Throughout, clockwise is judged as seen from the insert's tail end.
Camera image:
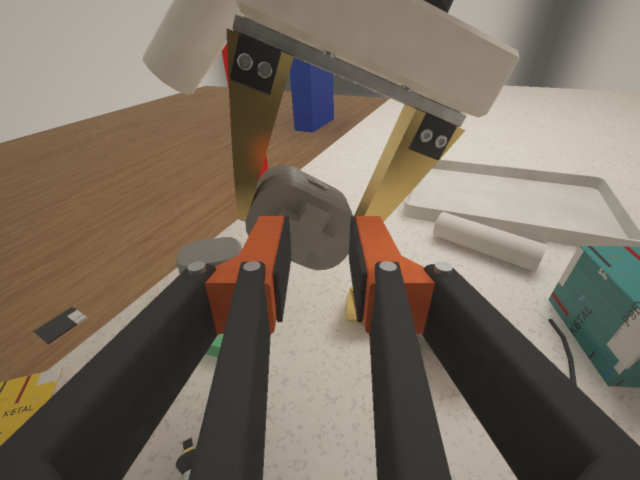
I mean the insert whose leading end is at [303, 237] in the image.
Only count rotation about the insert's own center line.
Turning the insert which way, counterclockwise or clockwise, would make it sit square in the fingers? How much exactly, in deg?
Clockwise, 9°
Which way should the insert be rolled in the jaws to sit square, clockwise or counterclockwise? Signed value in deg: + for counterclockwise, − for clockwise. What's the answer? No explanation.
-9
